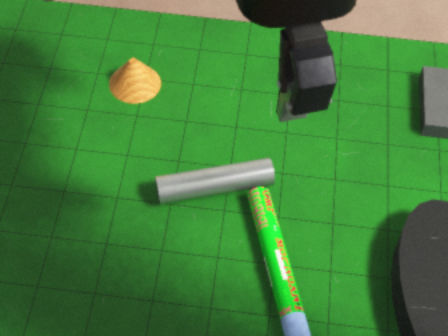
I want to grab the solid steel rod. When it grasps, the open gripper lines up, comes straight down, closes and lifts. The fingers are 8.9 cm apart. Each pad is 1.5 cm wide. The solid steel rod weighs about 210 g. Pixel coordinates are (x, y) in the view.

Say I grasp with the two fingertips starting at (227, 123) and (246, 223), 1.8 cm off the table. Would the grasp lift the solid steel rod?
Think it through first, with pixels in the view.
Way in: clear.
The fingers overlap it by 0.2 cm from their tips.
They meet a corner or a slope.
That's too steep for friction to hold.
Answer: No
